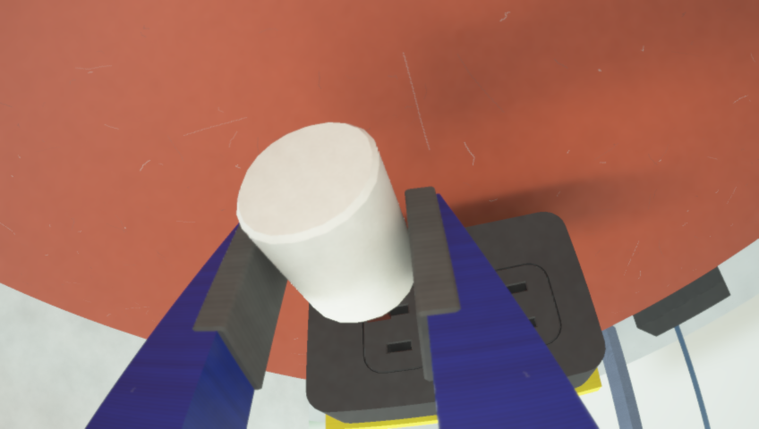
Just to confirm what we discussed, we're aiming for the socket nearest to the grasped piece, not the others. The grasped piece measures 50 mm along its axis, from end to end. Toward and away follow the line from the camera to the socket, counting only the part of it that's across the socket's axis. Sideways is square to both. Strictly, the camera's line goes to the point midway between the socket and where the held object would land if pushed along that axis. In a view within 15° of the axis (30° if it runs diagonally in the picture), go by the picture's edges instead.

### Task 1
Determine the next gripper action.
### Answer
It's lined up and straight, so slide it straight in.
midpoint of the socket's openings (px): (397, 328)
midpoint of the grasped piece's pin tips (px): (378, 297)
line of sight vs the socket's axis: 26°
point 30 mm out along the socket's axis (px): (371, 284)
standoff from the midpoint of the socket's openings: 23 mm
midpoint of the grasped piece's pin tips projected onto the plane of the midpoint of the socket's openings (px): (397, 328)
